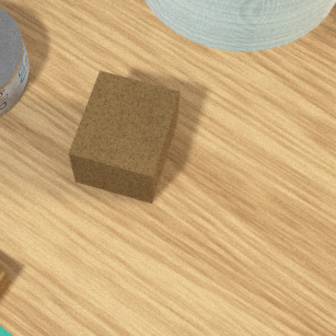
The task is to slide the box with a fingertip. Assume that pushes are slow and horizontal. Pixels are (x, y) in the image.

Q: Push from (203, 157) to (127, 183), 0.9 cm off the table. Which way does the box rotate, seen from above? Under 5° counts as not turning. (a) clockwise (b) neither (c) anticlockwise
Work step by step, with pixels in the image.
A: In the image, it goes mostly left.
The center of mass is at (126, 138). Projected to the push's height, it's at (126, 147).
The push's line passes below the center of mass.
Pushing left, below the center of mass, turns it clockwise.
Answer: a
